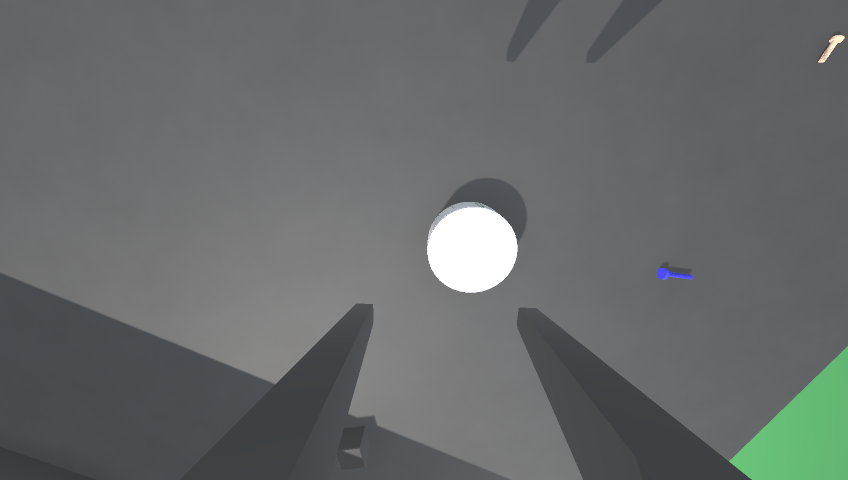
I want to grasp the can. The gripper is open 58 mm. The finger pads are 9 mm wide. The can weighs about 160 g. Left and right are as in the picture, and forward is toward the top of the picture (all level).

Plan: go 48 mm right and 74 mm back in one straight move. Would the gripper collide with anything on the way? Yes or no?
No
